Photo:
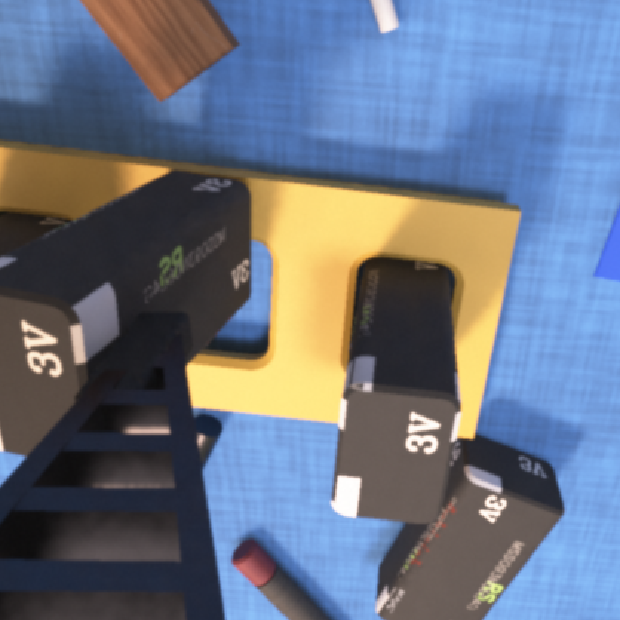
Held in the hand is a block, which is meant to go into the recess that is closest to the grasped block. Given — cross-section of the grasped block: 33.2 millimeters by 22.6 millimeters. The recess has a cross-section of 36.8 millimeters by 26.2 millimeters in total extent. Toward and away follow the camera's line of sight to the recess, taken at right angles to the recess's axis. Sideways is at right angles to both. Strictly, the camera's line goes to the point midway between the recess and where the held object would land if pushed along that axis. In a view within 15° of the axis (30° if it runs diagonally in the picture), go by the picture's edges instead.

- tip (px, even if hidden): (210, 237)
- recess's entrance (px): (220, 303)
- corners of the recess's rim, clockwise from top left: (168, 233), (272, 245), (267, 366), (173, 355)
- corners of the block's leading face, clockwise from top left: (168, 171), (249, 184), (249, 300), (174, 286)
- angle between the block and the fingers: 11.1°
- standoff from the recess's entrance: 2 mm
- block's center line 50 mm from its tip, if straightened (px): (129, 342)
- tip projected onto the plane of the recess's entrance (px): (213, 234)
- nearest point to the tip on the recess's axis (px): (217, 307)
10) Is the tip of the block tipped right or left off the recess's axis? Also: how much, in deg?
right, 8.7°
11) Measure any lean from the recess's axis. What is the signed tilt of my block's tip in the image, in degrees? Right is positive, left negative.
8.7°
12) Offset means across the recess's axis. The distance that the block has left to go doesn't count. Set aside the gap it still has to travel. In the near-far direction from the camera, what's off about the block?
It's too near the camera.
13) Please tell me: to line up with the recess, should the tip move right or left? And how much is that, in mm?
right, 11 mm
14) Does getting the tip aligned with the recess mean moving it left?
no
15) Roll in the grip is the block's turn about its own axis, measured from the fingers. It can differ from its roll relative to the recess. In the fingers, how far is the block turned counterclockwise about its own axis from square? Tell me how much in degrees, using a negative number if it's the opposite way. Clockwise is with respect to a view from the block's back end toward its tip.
-5.5
